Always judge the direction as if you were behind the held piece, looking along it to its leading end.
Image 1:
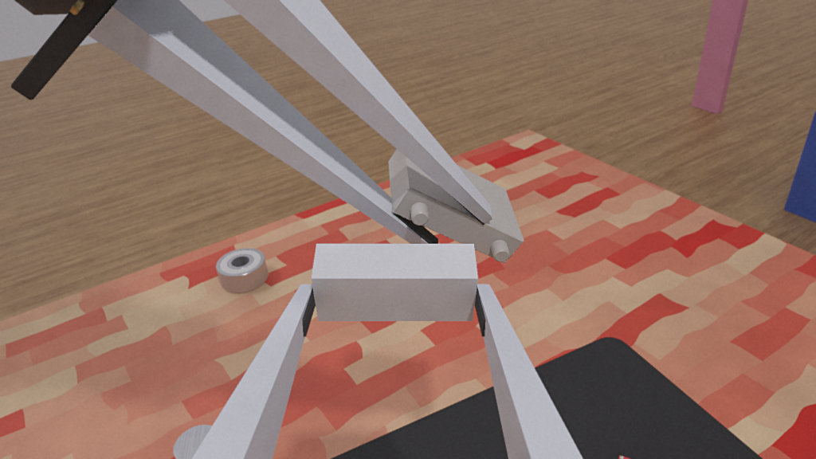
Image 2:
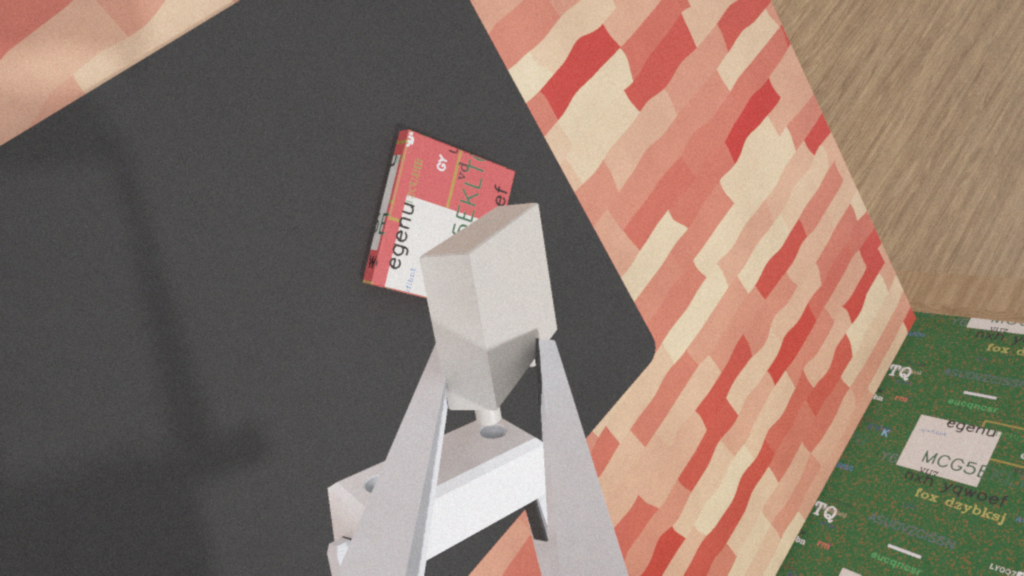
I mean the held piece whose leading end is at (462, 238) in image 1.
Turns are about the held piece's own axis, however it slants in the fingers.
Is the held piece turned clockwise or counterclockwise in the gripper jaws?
clockwise
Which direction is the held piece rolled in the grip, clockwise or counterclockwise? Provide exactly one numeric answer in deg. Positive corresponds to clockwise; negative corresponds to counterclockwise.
19
